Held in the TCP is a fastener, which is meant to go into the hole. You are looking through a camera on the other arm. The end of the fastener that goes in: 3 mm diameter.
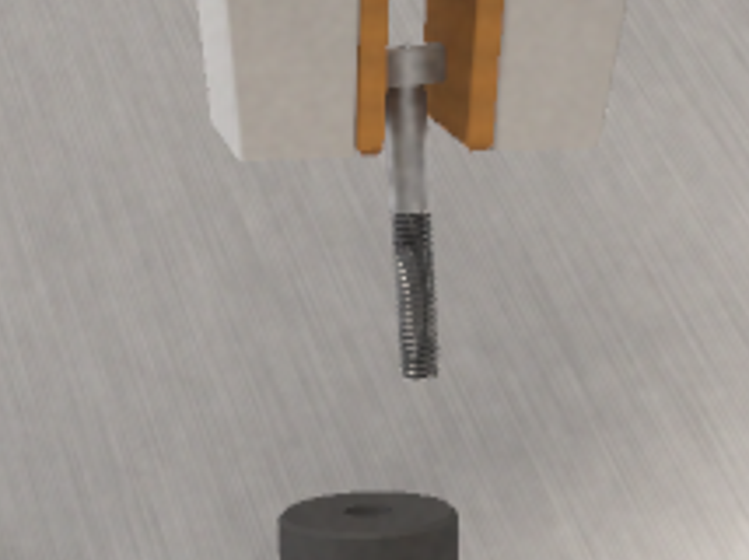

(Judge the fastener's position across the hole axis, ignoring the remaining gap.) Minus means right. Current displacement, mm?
-4 mm

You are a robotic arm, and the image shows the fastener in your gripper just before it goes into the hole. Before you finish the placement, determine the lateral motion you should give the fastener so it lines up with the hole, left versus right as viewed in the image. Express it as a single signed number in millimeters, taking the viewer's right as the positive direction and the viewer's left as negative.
-4 mm

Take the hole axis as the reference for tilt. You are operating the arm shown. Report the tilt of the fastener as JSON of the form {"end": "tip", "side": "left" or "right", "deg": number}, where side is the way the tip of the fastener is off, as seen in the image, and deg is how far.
{"end": "tip", "side": "right", "deg": 2.3}

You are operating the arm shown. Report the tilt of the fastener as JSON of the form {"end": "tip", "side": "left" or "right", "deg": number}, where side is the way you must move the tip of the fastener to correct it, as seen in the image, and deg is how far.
{"end": "tip", "side": "left", "deg": 2.3}

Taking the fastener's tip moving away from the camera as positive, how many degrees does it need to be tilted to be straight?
-5.1°
